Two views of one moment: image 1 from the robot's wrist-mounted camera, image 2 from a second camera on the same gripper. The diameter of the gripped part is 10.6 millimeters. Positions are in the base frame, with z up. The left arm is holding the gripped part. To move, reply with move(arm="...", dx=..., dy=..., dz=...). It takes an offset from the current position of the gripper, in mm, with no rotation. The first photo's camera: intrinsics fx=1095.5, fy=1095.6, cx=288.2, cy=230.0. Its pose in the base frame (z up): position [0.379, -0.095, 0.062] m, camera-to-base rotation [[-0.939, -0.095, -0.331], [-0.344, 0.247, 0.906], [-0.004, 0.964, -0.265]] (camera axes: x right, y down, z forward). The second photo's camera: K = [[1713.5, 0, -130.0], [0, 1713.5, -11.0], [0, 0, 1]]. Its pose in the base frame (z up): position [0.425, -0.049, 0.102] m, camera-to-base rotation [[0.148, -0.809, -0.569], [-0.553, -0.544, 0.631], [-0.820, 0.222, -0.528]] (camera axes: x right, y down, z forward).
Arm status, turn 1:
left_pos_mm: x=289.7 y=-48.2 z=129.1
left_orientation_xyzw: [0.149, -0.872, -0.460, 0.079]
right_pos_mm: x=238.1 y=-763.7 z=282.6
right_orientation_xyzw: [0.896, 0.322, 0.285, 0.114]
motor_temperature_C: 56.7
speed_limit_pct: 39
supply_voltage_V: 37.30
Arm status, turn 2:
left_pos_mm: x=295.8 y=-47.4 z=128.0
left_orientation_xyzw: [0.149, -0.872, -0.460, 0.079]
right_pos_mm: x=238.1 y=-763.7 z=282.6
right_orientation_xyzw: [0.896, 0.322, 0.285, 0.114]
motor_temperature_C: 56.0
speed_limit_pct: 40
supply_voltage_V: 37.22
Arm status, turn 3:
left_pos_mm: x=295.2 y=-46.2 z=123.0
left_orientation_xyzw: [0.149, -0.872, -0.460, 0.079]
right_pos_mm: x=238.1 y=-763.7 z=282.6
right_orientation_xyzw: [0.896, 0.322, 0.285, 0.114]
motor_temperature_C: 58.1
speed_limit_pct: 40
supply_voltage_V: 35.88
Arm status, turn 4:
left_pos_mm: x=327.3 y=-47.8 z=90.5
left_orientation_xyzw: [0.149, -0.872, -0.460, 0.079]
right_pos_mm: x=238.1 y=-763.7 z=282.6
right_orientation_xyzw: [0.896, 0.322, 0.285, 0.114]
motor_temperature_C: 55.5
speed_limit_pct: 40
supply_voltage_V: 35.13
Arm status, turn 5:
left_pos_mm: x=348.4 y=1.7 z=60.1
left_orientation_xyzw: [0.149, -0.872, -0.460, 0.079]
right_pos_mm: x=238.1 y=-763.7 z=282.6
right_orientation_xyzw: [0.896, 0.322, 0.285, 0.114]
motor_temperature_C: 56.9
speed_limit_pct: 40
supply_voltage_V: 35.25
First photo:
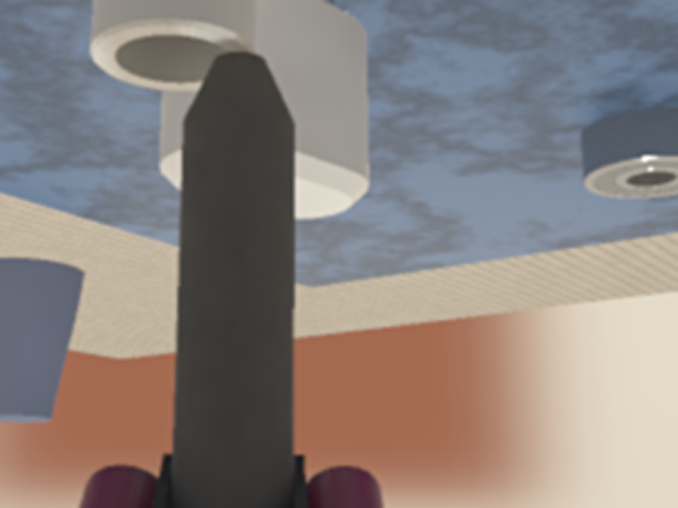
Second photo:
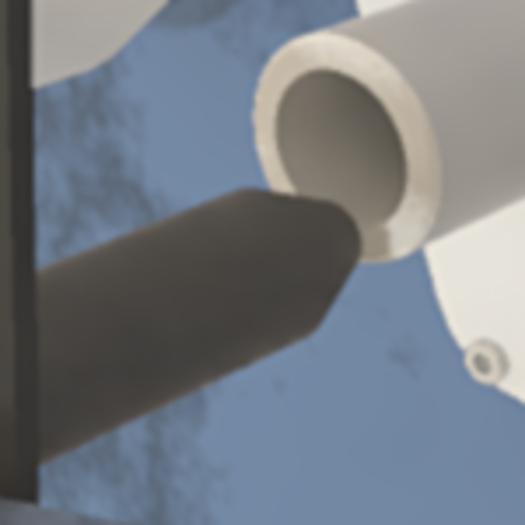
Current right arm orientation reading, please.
[0.896, 0.322, 0.285, 0.114]
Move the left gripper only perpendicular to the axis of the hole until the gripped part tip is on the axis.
move(arm="left", dx=5.9, dy=2.1, dz=0.0)
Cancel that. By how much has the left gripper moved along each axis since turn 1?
x=58.7 y=49.9 z=-69.0
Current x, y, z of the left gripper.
x=348.4 y=1.7 z=60.1
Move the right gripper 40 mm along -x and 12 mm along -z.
move(arm="right", dx=-40.0, dy=0.0, dz=-12.0)
